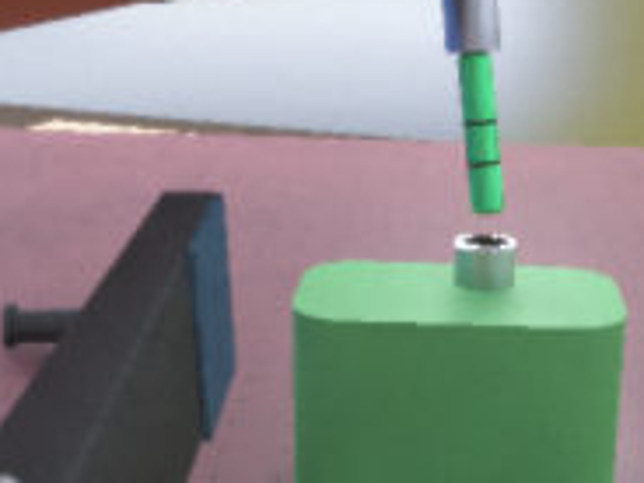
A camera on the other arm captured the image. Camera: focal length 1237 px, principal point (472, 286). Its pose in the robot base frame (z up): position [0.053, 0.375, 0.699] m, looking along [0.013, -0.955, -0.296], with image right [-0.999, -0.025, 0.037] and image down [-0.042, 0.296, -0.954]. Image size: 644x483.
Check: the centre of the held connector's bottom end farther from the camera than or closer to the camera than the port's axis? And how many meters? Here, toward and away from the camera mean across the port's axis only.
Can't tell exactly from this view: somewhere between 0.0020 m closer and 0.0090 m farther. I'd look again from closer, or from another side.

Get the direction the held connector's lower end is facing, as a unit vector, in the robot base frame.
[-0.13, 0.14, -0.98]

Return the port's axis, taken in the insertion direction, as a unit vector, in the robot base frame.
[0.00, 0.00, -1.00]

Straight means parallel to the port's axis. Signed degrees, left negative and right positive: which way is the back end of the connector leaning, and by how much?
-7°

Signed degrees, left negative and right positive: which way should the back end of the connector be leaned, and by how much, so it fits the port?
+7°

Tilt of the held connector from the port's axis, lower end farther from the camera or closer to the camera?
Closer

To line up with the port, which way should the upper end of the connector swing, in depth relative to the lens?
Toward the lens
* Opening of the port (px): (485, 241)
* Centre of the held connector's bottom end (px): (488, 213)
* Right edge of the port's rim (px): (503, 242)
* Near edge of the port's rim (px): (485, 246)
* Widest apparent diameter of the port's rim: 36 px
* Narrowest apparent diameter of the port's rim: 9 px
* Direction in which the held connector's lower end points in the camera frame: [0.09, 0.98, 0.15]
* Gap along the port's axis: 0.0056 m
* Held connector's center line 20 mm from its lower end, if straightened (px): (492, 107)
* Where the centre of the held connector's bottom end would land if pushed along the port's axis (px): (486, 242)
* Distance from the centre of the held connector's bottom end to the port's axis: 0.0007 m
